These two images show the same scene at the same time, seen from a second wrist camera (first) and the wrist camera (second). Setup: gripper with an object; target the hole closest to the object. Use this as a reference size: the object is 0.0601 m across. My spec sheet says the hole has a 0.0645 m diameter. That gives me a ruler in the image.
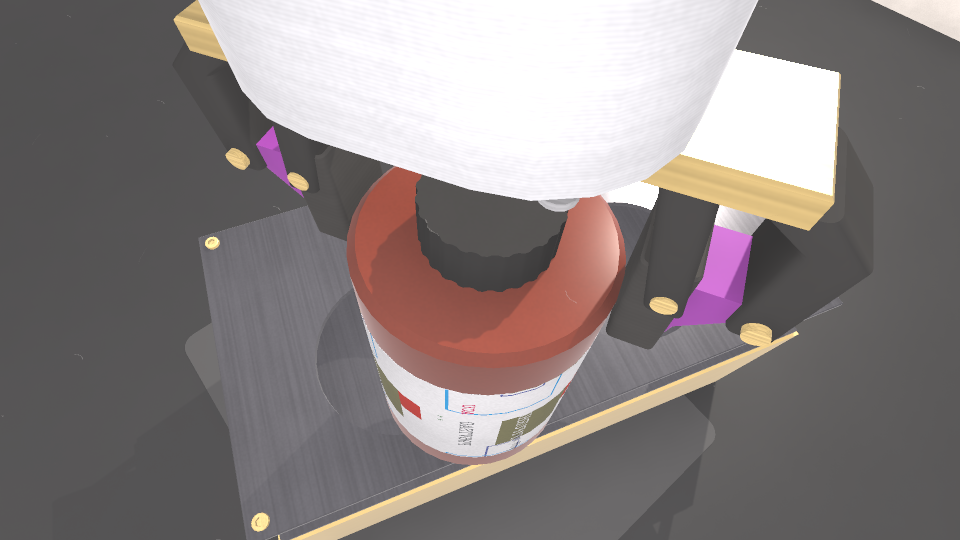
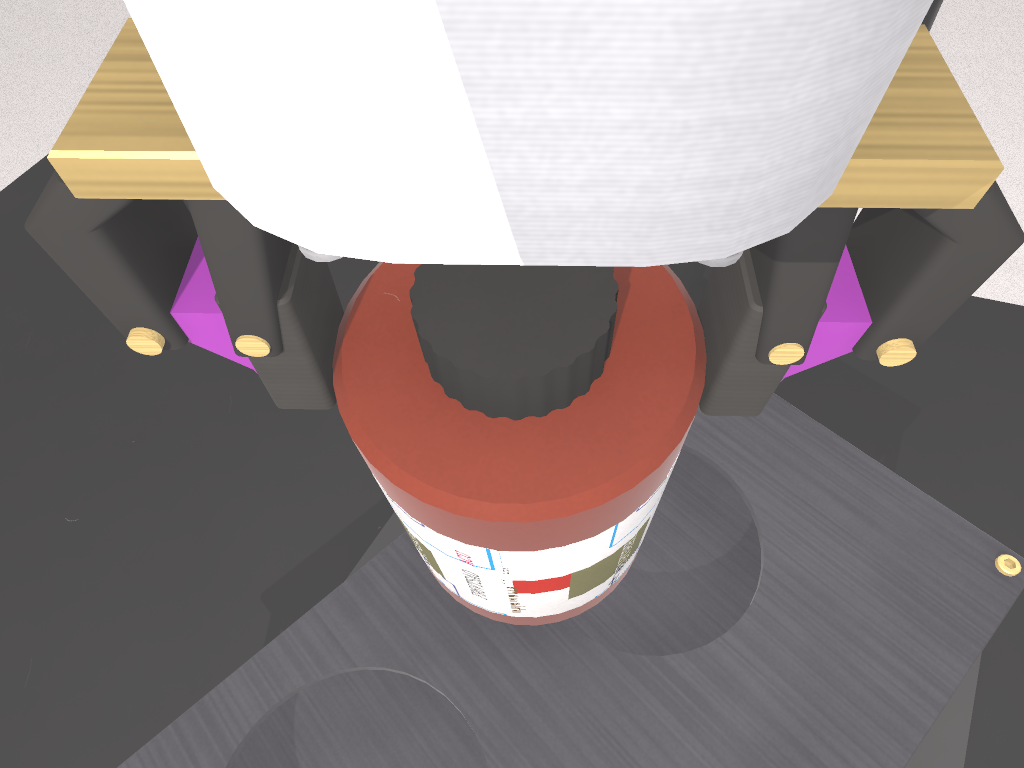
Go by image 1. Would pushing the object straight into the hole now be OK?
No. Tilt the object's rear end 4° left and 6° towards the camera, pivoting on its bottom. Shift the object 22.9 mm left and 20.1 mm away from the camera. Then push it straight in.
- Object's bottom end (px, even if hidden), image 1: (471, 376)
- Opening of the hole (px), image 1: (400, 346)
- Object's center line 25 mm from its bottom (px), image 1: (475, 346)
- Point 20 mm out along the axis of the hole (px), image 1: (393, 328)
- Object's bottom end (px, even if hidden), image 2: (528, 508)
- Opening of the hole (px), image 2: (641, 533)
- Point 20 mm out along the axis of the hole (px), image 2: (649, 499)
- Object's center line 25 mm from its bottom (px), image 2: (526, 472)
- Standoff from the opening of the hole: 10.4 mm
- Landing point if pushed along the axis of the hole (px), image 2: (530, 525)
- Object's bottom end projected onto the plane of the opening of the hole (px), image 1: (471, 383)

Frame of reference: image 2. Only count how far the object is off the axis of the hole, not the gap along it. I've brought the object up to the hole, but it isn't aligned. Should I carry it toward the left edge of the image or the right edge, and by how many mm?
The right edge, 30.5 mm

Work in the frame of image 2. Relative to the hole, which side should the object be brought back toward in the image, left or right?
Right
